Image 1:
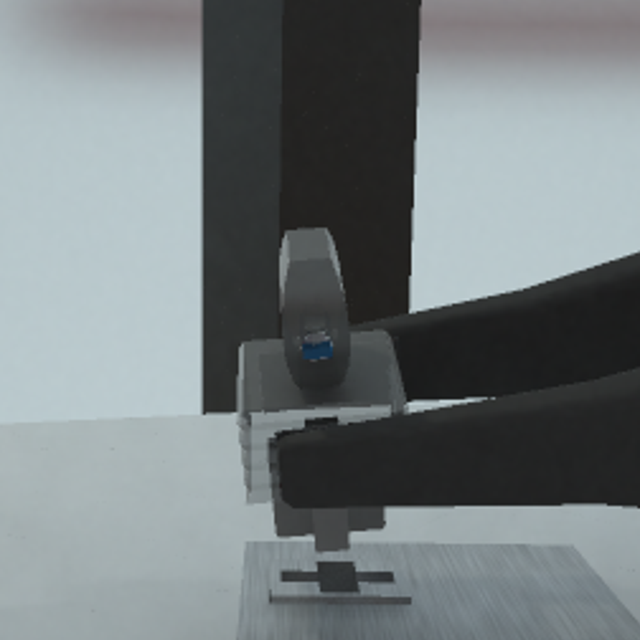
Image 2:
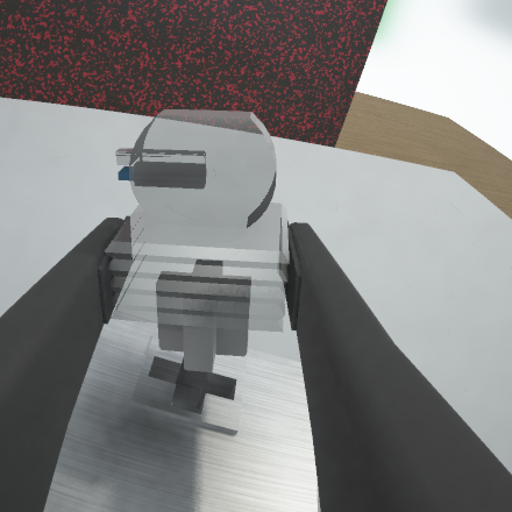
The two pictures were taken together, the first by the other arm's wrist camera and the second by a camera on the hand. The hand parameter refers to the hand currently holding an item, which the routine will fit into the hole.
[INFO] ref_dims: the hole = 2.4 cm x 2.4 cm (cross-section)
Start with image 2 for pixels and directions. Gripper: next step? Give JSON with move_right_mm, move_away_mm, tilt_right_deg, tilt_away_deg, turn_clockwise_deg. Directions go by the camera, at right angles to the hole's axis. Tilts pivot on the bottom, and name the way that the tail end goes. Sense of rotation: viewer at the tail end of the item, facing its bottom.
{"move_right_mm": 0.1, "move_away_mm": -1.8, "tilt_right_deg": 15, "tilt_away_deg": -5, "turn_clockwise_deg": 0}
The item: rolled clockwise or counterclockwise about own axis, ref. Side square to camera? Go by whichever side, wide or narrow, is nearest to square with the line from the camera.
clockwise
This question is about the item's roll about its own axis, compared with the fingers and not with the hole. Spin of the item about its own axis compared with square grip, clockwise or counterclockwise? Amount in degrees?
clockwise, 4.3°
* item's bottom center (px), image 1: (330, 525)
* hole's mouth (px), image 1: (337, 576)
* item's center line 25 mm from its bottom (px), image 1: (321, 417)
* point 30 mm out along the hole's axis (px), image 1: (341, 437)
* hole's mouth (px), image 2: (193, 378)
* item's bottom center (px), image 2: (204, 346)
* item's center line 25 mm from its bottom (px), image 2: (204, 261)
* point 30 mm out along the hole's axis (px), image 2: (222, 295)
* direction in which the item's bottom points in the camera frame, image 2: [-0.02, 0.93, 0.36]
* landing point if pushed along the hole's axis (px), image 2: (194, 373)
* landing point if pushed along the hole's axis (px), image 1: (329, 576)
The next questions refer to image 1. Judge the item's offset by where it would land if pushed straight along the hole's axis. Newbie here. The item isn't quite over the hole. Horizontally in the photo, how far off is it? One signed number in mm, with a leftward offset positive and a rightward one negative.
+1.8 mm
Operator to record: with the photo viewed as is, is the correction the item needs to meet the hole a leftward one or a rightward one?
Rightward
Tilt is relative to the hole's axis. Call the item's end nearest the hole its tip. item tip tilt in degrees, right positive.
5.1
